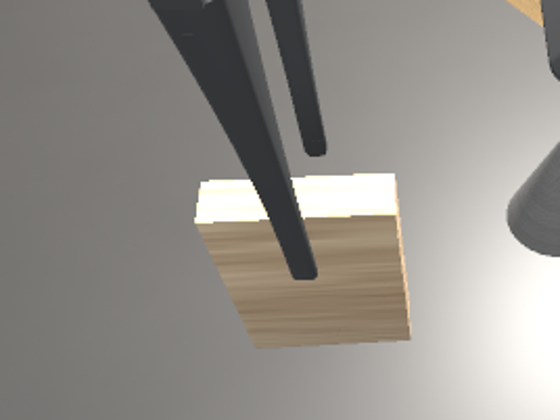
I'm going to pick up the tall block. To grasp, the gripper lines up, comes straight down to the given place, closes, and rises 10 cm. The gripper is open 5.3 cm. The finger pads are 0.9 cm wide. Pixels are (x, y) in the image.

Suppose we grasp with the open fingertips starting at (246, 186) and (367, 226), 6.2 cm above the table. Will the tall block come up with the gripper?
No
